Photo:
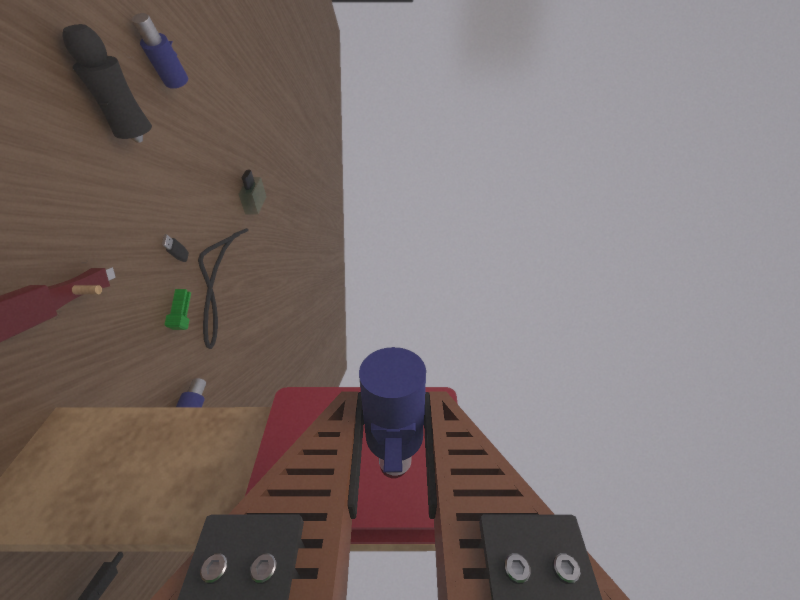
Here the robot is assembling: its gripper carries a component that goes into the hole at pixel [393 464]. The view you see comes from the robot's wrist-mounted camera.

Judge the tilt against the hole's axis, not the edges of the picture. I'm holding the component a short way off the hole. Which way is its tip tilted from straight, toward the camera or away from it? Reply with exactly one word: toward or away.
toward

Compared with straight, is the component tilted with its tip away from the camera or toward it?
It's tilted with its tip toward the camera.

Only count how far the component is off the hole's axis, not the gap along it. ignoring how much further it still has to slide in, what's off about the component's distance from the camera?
it's too close
